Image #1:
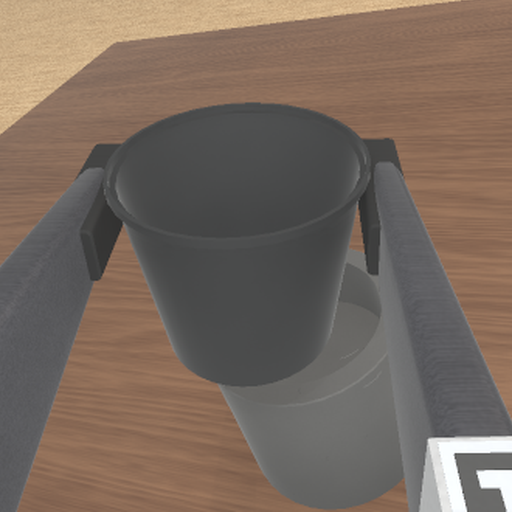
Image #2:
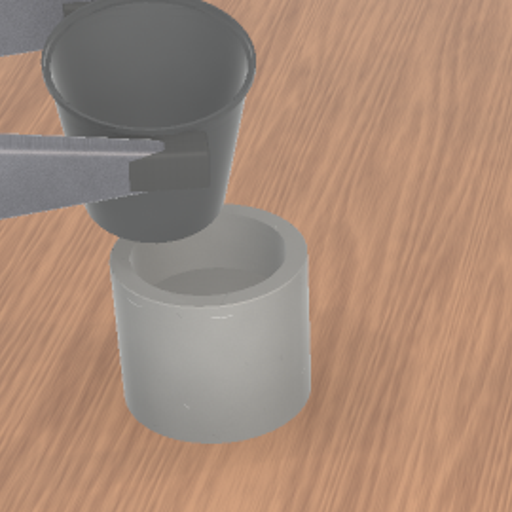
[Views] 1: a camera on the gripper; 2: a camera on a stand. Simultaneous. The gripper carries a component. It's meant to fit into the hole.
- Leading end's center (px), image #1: (251, 320)
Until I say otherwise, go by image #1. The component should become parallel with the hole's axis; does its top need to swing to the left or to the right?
Left
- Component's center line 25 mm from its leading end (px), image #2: (151, 130)
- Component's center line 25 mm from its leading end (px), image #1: (246, 248)
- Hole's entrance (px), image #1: (302, 315)
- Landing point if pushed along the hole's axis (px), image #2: (158, 241)
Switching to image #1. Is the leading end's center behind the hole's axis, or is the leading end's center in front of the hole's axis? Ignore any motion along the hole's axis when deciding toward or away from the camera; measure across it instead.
In front
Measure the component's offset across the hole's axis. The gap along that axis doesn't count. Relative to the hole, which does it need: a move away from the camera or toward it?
away
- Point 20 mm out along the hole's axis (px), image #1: (284, 268)
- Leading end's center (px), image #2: (154, 192)
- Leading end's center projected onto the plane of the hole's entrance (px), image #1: (269, 361)
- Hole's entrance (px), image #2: (208, 253)
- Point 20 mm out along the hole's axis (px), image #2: (204, 196)
